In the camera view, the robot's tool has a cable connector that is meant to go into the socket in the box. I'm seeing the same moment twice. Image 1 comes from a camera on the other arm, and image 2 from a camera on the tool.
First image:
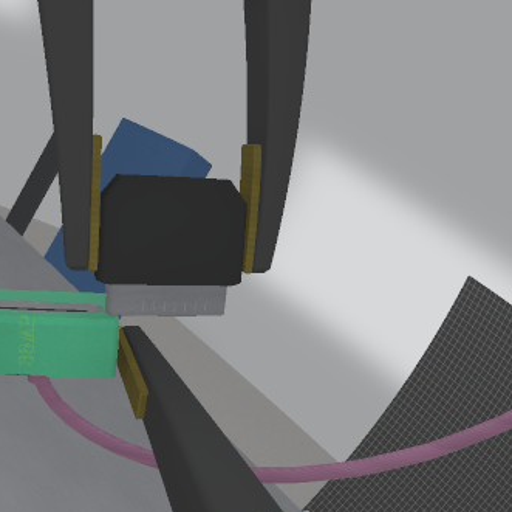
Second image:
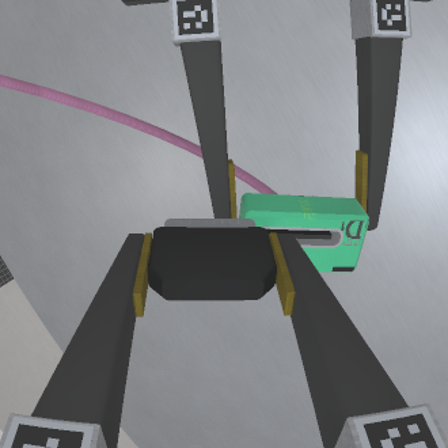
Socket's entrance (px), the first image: (39, 306)
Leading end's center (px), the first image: (165, 312)
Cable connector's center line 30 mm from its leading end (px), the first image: (173, 197)
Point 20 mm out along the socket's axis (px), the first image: (40, 233)
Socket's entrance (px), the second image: (299, 237)
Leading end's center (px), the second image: (210, 225)
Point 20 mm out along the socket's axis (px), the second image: (311, 269)
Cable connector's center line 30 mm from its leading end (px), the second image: (212, 279)
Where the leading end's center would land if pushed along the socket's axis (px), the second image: (209, 225)
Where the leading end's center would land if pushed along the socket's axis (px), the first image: (165, 315)

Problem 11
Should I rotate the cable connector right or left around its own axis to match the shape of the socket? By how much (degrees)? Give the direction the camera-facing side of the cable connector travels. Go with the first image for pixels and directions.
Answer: Left, 3°

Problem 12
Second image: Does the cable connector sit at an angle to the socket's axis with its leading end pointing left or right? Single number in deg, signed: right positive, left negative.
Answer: 0

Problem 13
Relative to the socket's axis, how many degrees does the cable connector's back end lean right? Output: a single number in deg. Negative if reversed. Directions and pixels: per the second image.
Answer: 0
